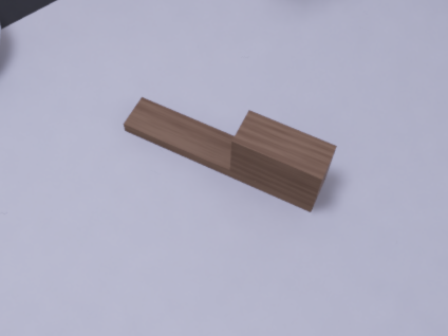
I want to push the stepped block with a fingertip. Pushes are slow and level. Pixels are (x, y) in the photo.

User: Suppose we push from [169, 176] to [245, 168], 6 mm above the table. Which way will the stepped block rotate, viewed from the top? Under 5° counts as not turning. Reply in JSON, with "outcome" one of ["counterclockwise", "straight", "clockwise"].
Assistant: {"outcome": "clockwise"}
